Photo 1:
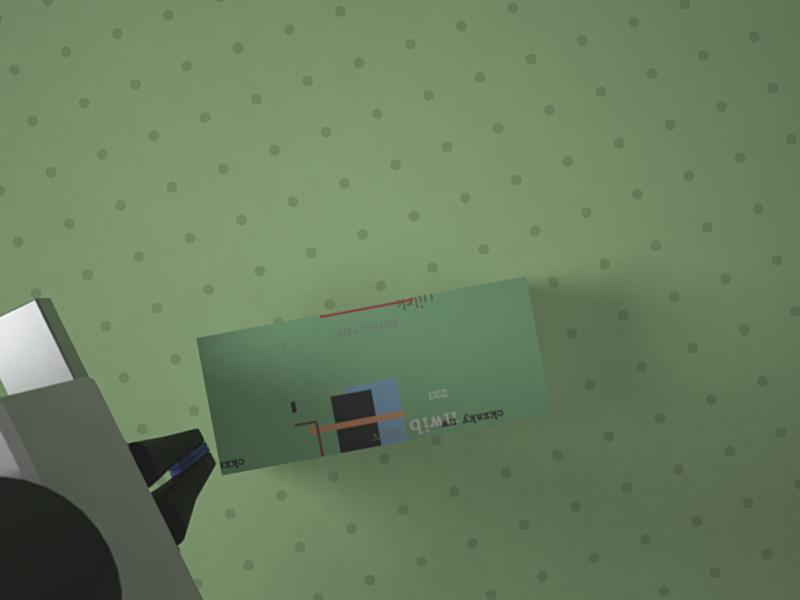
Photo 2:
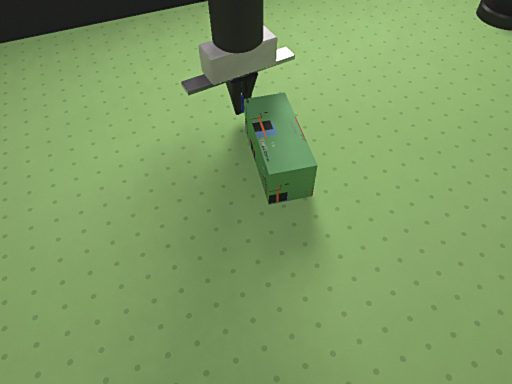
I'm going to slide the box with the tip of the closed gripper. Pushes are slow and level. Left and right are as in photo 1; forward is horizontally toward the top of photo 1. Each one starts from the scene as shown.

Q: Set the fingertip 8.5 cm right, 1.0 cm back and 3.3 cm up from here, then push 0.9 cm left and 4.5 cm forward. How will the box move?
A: It slides along with almost no turn.

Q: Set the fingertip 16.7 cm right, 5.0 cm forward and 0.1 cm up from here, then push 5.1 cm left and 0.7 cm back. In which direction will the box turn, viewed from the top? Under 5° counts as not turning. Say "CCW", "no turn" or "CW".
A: no turn

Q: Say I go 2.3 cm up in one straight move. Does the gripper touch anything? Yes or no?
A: No

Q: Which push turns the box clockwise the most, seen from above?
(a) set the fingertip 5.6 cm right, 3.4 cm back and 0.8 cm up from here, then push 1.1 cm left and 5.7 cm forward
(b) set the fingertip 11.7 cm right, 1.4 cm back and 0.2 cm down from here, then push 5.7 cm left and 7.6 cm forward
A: (a)
